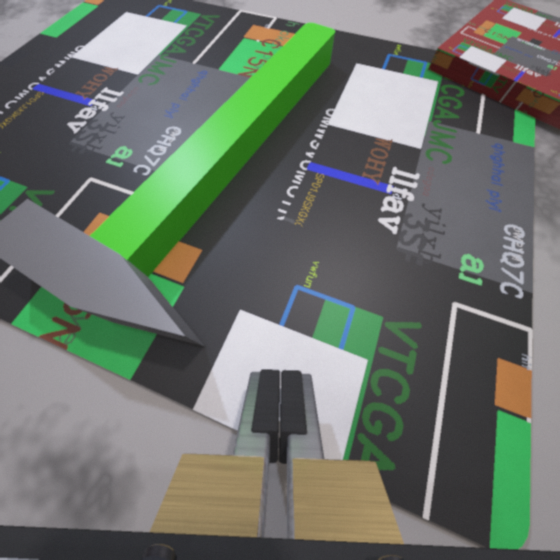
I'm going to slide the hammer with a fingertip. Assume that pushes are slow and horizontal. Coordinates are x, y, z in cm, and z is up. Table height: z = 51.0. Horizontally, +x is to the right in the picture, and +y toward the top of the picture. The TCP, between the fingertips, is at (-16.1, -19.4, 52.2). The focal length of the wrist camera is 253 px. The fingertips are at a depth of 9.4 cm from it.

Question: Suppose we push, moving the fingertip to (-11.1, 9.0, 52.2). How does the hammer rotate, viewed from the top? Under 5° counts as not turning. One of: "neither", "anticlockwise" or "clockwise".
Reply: neither

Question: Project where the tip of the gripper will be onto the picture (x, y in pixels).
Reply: (342, 2)
